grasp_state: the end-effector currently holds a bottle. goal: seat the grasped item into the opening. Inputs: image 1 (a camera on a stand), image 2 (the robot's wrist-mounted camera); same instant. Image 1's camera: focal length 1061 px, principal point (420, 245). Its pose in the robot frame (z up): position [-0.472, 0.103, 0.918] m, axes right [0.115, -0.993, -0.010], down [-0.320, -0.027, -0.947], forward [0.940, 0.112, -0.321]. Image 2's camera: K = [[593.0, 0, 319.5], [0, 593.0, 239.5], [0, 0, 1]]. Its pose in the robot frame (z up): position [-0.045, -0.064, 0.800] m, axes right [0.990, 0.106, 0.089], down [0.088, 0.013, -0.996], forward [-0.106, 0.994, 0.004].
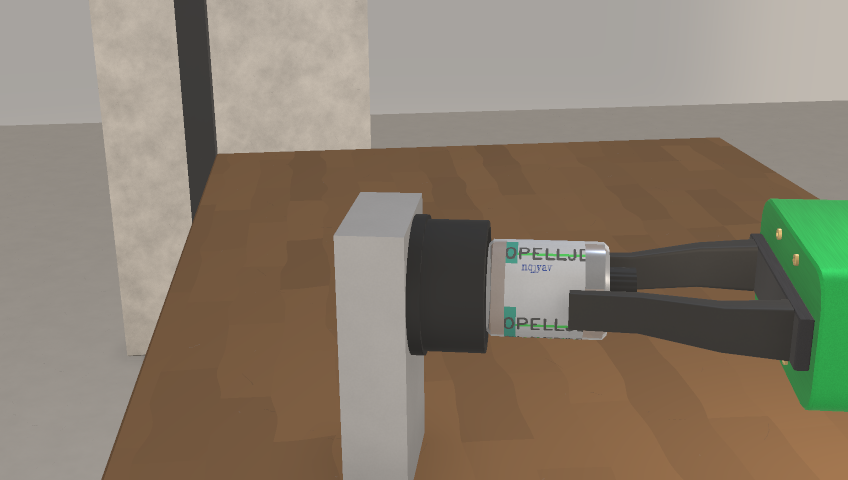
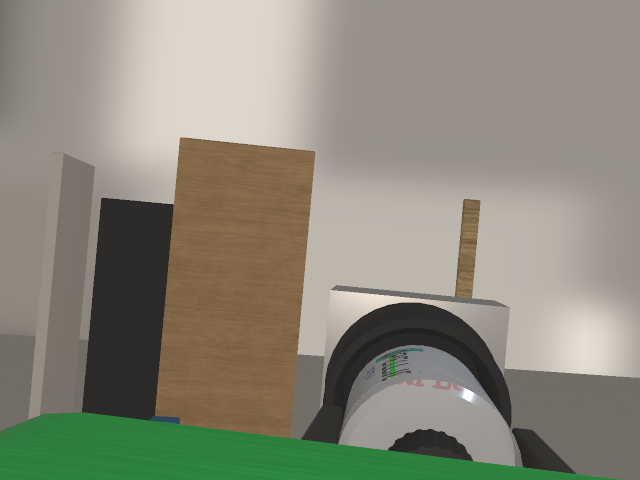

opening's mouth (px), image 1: (487, 286)
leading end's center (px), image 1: (488, 287)
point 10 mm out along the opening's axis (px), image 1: (510, 287)
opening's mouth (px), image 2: (415, 411)
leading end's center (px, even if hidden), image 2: (415, 412)
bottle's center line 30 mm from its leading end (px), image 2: (421, 444)
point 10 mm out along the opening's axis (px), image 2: (417, 420)
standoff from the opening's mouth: 0.2 mm
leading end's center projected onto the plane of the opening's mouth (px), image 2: (415, 412)
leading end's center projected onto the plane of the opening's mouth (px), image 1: (487, 287)
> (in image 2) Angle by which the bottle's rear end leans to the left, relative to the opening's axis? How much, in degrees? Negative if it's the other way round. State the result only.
0
